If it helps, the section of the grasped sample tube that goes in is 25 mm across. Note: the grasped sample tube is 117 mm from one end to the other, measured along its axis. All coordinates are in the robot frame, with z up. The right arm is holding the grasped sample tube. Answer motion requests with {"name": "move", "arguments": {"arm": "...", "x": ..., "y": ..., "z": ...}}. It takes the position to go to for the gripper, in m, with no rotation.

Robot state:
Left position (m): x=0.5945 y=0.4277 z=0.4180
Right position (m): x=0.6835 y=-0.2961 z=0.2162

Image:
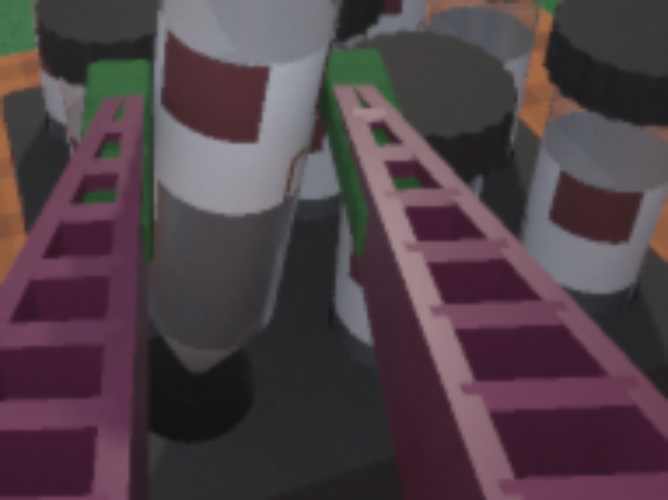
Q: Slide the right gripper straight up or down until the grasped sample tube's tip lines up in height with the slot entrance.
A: {"name": "move", "arguments": {"arm": "right", "x": 0.6835, "y": -0.2961, "z": 0.2085}}
